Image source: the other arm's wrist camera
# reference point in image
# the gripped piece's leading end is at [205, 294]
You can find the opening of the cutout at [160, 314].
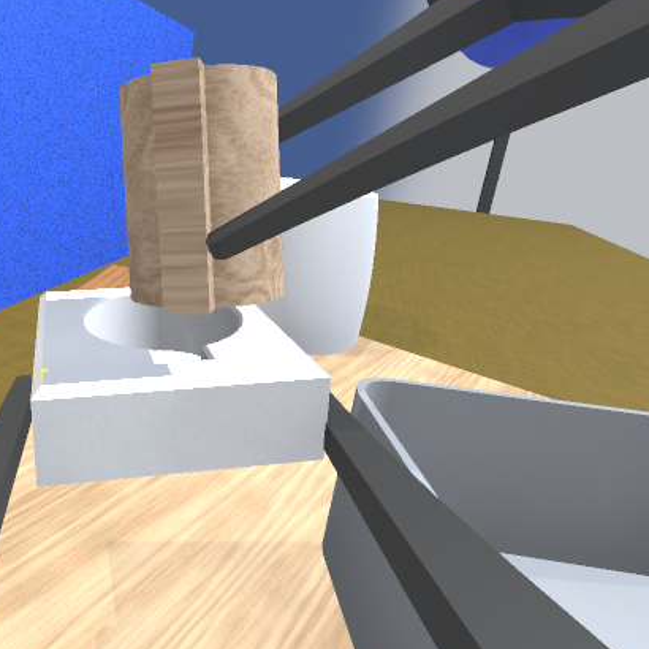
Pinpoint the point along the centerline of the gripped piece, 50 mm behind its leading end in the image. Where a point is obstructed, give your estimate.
[196, 100]
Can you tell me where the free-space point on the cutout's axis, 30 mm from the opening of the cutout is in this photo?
[160, 201]
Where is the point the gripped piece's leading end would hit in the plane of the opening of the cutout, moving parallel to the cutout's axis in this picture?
[205, 312]
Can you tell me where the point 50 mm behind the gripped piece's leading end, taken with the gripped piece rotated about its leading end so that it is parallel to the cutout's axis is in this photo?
[209, 96]
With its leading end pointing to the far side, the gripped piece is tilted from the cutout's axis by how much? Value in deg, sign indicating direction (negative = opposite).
-10.2
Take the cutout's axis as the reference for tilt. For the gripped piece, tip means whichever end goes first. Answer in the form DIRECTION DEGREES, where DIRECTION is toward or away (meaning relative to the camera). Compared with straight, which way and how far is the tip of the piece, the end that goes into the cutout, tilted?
toward 10.2
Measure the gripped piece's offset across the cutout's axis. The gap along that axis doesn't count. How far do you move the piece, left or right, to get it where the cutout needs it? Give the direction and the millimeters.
11.6 mm left
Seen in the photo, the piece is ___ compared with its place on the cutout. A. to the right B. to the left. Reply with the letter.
A
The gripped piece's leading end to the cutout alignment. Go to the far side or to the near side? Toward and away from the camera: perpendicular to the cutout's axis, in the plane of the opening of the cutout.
near side
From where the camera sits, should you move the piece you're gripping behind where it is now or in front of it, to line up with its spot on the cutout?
In front
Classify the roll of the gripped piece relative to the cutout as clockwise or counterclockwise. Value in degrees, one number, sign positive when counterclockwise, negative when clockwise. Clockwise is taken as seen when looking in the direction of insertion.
-24.6
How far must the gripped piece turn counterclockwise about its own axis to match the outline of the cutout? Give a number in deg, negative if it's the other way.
24.6
